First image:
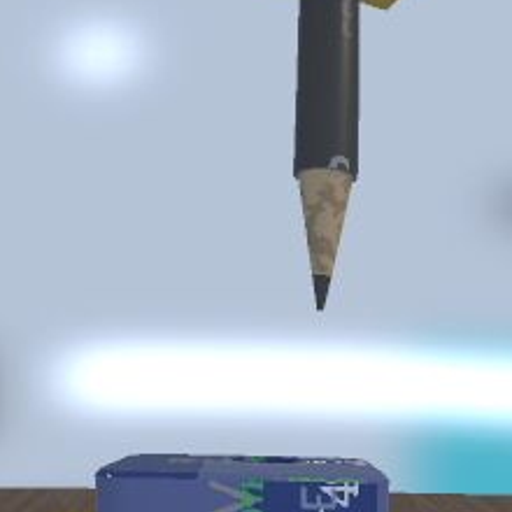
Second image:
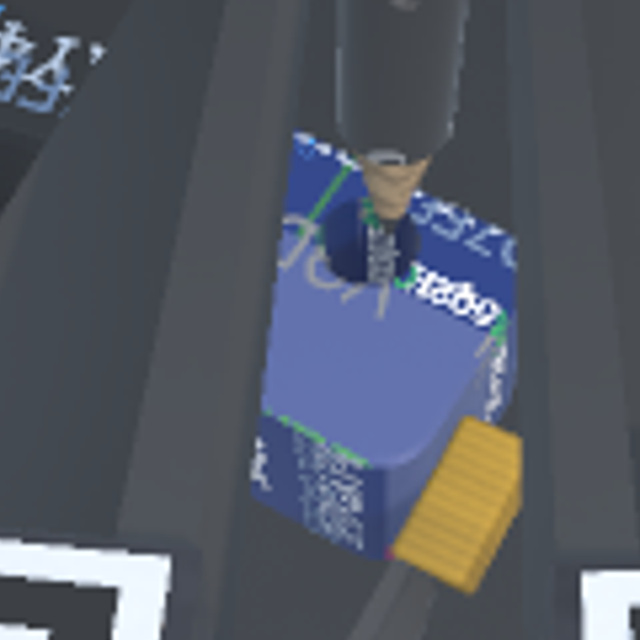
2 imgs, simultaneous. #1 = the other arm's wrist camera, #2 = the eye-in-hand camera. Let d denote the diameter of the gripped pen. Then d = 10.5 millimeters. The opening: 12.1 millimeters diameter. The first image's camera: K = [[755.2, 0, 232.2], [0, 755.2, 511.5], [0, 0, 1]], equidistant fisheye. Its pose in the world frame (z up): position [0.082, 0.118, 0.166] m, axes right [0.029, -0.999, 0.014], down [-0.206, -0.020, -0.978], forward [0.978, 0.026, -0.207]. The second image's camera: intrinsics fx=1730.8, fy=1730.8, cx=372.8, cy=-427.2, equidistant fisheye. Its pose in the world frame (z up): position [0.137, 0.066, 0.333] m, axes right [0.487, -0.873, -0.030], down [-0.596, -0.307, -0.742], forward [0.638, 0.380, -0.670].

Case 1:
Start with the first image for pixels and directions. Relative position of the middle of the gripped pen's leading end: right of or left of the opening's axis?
right
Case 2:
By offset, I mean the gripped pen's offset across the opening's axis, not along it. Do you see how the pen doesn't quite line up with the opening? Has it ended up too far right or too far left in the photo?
It's ended up too far right.
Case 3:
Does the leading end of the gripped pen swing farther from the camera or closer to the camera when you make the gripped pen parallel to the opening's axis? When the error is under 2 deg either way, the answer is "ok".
ok
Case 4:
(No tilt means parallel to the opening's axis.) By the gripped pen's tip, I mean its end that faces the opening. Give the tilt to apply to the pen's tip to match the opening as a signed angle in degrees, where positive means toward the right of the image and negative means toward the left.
+2°
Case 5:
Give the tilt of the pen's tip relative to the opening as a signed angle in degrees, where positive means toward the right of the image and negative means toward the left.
-2°
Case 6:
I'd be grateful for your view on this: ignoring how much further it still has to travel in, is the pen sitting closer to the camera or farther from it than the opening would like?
closer
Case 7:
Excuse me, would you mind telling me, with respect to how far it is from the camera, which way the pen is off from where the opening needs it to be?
Too near the camera
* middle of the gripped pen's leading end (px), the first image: (320, 310)
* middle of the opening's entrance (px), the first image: (266, 459)
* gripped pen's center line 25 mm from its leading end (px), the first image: (325, 162)
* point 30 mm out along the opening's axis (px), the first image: (269, 288)
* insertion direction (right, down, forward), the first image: [-0.02, 0.99, 0.15]
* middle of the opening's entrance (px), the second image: (368, 241)
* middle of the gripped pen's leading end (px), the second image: (388, 231)
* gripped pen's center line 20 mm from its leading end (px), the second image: (394, 130)
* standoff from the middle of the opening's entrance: 25 mm
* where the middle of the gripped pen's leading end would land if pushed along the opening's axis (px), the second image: (387, 336)
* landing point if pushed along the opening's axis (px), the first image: (317, 466)
